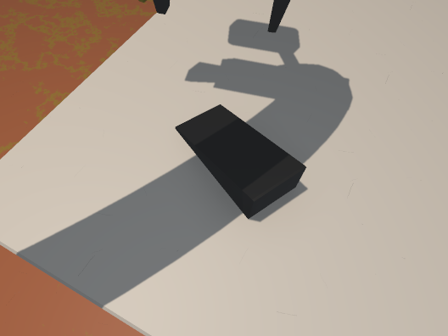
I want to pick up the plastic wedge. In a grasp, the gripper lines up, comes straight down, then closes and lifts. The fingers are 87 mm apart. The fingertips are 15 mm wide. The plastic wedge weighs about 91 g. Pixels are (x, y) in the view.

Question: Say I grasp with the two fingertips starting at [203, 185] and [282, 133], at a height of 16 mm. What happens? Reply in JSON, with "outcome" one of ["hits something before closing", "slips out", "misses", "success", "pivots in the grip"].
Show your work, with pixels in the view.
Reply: Way in: clear.
The fingers overlap it by 8 mm from their tips.
Width at the pads: 52 mm
Once gripped, the pads press on it head-on.
Weight: about 91 g
Center of mass: [244, 161], 0 mm horizontally from the middle of where it's gripped
The pads can hold that.
Answer: {"outcome": "success"}
